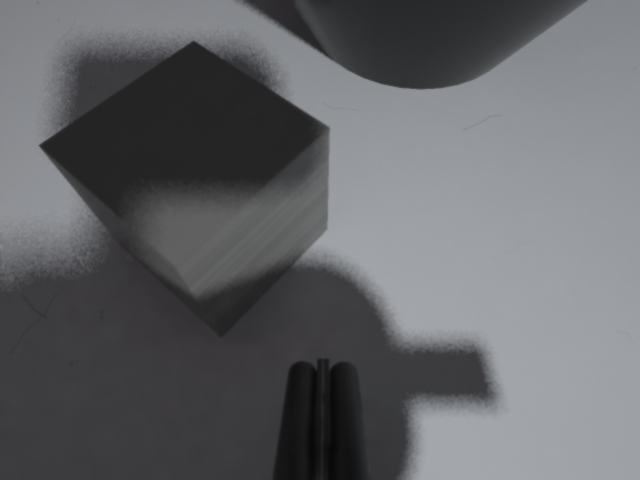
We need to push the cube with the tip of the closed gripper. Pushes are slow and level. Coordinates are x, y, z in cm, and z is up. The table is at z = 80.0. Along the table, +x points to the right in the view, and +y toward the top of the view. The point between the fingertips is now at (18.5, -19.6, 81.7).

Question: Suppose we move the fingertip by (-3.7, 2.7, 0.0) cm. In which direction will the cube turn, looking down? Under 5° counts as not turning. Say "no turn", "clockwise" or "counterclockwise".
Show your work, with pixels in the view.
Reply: The push goes from (323, 377) to (178, 271).
In the view, it goes mostly left.
The center of mass is at (207, 194). Projected to the push's height, it's at (212, 206).
The push's line passes below the center of mass.
Pushing left, below the center of mass, turns it clockwise.
Answer: clockwise
